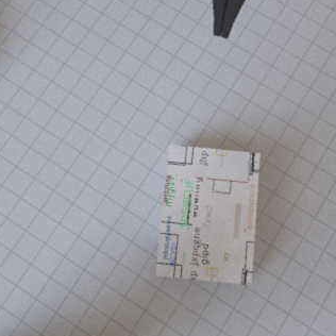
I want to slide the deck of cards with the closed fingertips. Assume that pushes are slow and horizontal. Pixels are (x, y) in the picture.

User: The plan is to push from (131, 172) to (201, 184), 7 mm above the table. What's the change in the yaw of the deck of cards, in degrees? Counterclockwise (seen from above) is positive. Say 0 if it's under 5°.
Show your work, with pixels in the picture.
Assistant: In the picture, it goes mostly right.
The center of mass is at (208, 213).
The push's line passes above the center of mass.
Pushing right, above the center of mass, turns it clockwise.
Answer: -23
